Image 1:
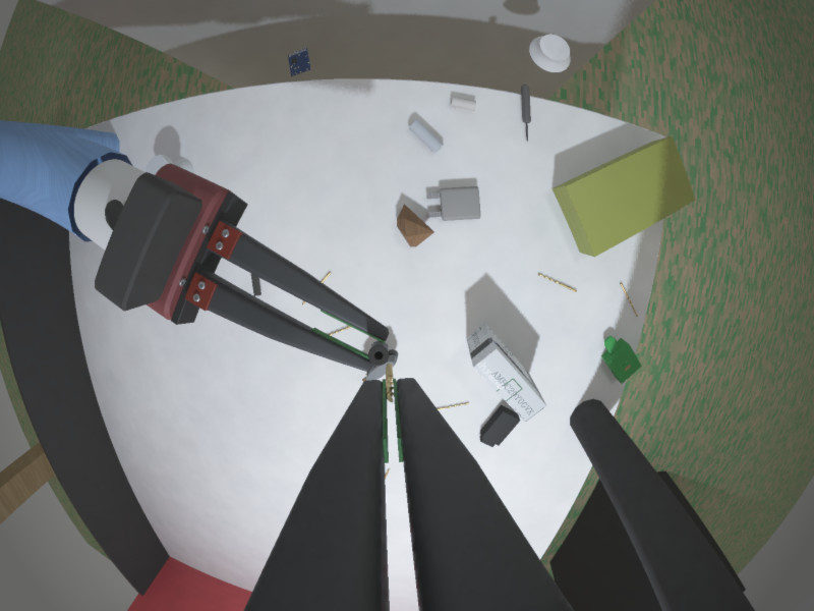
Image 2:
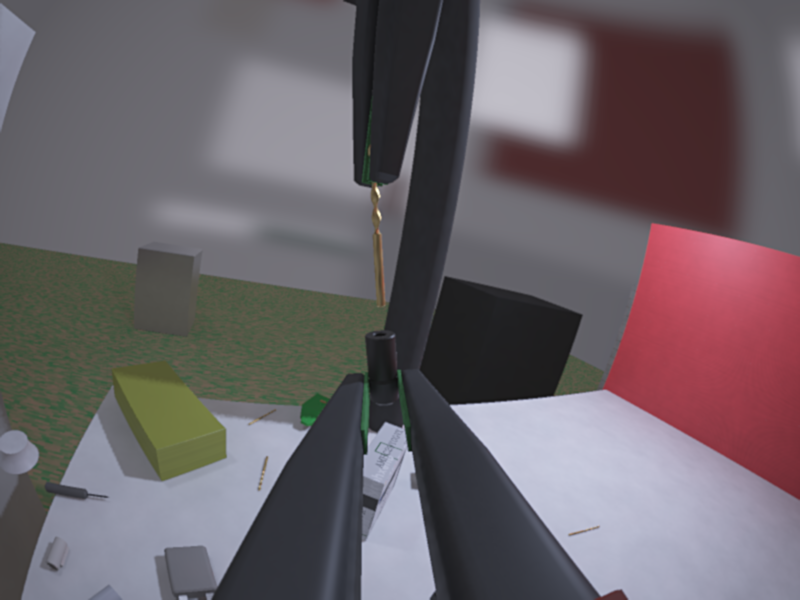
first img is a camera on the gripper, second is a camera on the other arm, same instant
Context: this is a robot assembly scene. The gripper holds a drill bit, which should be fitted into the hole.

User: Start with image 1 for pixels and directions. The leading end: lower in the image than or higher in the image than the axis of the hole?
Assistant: Lower

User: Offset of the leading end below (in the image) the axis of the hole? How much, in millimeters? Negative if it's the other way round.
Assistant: 4.0
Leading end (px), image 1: (389, 366)
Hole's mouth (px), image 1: (378, 355)
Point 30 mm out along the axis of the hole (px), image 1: (376, 365)
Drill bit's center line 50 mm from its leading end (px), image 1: (389, 391)
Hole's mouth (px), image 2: (379, 334)
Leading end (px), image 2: (381, 306)
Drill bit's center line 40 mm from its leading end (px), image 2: (374, 196)
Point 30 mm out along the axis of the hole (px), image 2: (374, 249)
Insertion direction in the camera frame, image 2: [0.05, 0.98, 0.20]
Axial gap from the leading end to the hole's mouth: 8.8 mm
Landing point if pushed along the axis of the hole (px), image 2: (382, 328)
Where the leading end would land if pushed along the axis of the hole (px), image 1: (389, 363)

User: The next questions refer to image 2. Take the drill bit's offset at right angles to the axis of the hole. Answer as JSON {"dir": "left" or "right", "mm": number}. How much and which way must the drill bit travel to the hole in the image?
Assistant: {"dir": "left", "mm": 1.2}

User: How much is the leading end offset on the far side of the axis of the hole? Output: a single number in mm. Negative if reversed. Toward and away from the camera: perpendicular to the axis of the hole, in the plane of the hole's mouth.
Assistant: 6.6

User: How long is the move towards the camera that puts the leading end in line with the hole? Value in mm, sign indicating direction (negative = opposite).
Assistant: 6.6

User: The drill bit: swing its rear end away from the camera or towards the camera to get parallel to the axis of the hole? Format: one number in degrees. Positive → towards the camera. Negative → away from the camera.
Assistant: 0

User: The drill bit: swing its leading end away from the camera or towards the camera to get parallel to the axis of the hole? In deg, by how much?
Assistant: 0°
